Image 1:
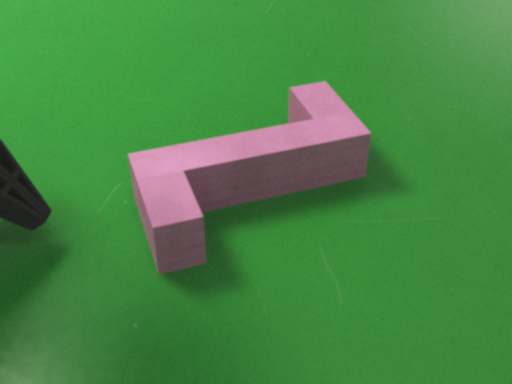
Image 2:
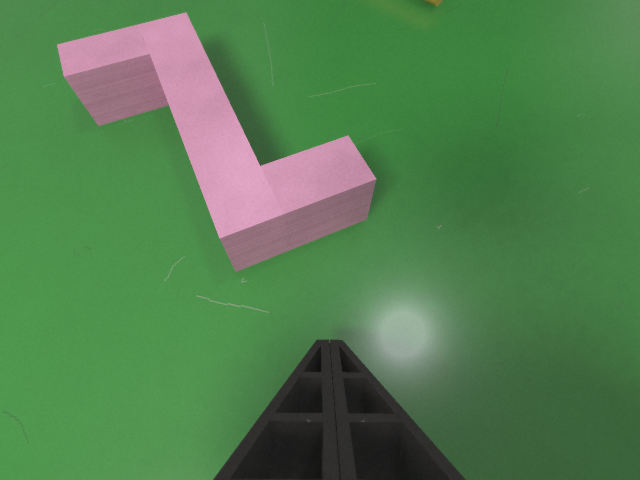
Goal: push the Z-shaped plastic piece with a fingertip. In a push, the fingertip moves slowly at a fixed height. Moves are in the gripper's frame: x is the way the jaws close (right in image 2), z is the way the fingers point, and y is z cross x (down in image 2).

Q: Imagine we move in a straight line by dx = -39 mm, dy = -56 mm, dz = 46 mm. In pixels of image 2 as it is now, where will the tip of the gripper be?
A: (239, 180)

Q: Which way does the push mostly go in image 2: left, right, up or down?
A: up

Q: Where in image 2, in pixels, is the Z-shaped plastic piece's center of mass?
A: (208, 130)

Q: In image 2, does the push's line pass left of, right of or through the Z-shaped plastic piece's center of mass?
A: Through it

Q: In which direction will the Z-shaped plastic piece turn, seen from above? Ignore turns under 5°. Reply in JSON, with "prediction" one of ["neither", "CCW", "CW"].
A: {"prediction": "neither"}

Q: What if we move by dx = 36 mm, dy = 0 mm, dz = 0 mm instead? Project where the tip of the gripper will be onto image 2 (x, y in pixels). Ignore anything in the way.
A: (434, 355)

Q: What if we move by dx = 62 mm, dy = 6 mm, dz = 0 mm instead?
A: (507, 370)
